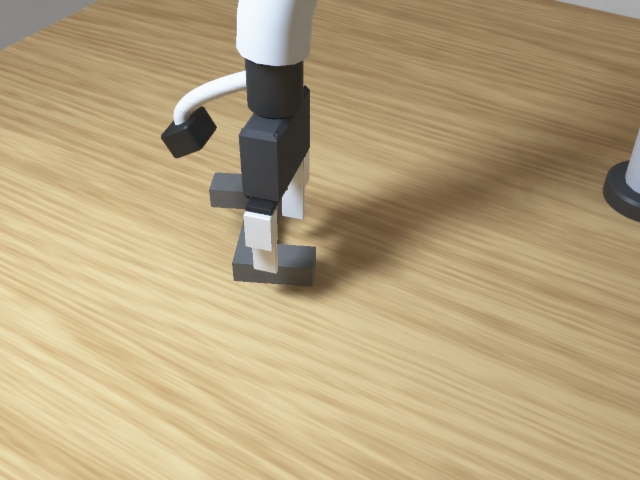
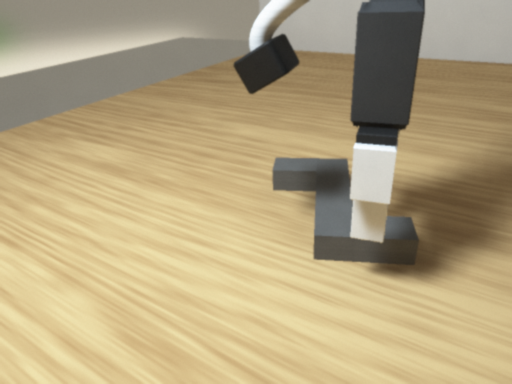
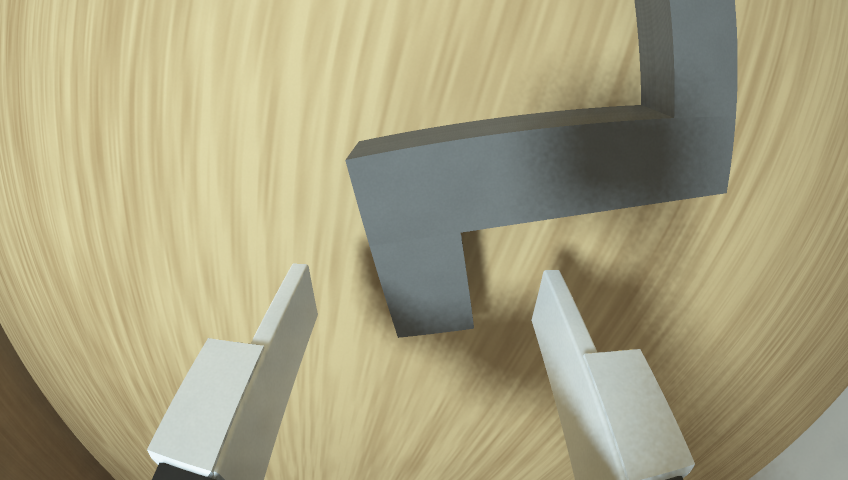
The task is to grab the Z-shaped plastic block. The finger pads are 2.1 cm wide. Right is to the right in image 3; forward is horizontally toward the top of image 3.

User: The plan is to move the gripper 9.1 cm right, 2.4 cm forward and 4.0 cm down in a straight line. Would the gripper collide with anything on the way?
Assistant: Yes
